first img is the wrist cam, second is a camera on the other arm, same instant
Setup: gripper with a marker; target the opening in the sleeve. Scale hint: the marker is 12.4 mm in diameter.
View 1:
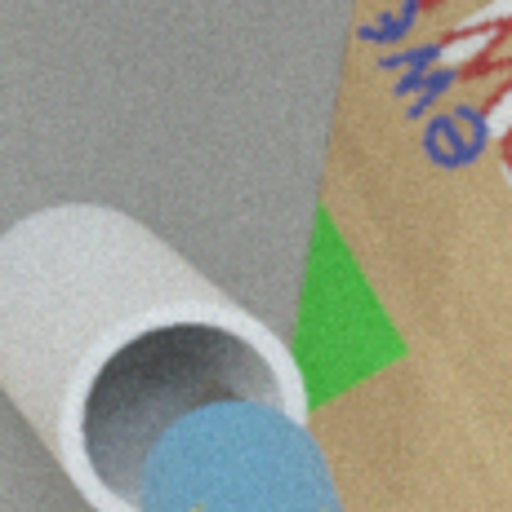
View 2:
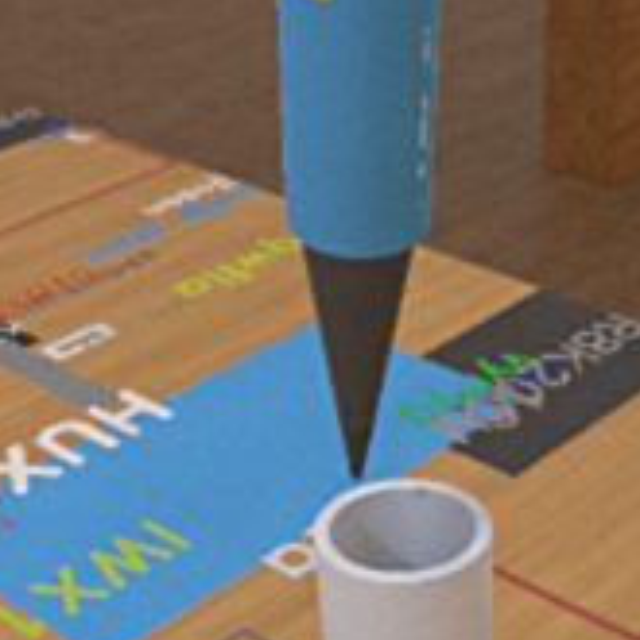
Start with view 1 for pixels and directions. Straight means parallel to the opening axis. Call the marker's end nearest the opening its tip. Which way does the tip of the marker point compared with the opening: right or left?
Right
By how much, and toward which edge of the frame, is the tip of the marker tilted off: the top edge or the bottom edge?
2.0° toward the top edge
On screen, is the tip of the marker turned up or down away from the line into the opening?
up
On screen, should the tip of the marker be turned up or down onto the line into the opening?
down
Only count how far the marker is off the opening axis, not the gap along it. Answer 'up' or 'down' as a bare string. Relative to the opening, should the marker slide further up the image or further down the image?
down
